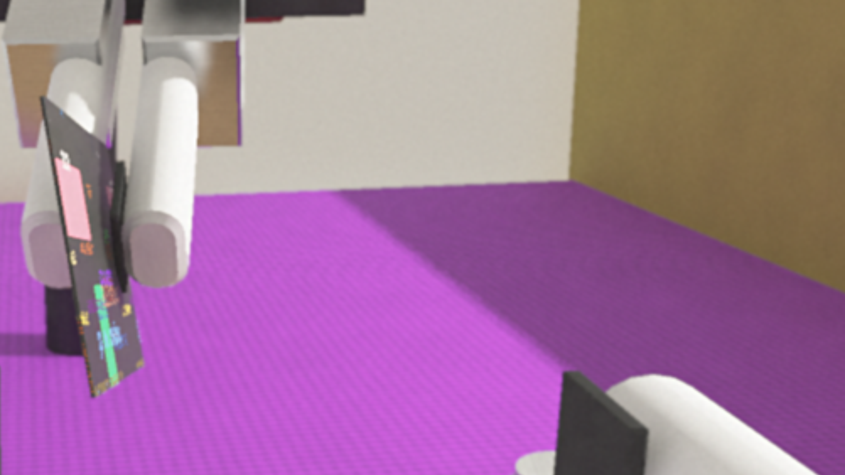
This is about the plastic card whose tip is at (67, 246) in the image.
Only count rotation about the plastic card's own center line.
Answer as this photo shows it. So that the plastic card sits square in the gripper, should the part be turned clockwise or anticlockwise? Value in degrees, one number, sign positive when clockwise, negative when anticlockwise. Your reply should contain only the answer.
10
